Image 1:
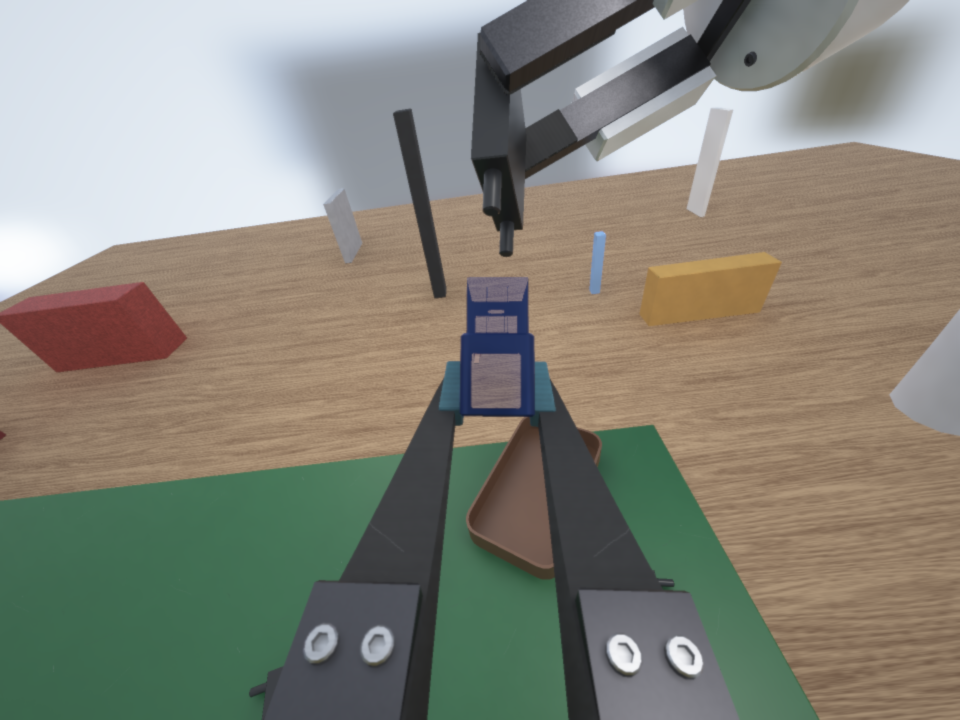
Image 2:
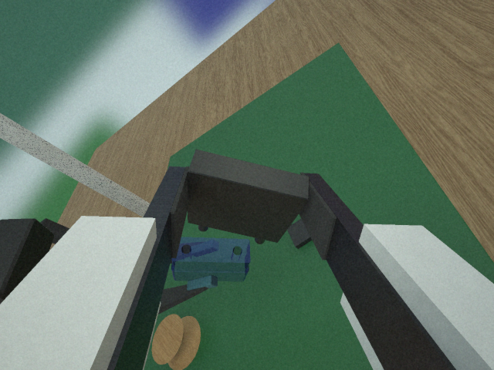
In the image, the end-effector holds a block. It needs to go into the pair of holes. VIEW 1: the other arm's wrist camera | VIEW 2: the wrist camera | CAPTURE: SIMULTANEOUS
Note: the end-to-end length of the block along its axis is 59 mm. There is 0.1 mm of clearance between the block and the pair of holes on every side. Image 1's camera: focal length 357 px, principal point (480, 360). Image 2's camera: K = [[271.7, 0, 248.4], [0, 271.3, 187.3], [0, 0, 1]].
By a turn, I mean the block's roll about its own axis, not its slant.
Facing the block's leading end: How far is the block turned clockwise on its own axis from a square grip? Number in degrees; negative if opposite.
-11
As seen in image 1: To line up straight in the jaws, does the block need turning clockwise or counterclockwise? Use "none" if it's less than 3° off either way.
Clockwise
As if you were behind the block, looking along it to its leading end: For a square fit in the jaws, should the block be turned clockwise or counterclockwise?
Counterclockwise
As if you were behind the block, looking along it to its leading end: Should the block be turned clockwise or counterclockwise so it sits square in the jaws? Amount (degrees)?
Counterclockwise, 11°
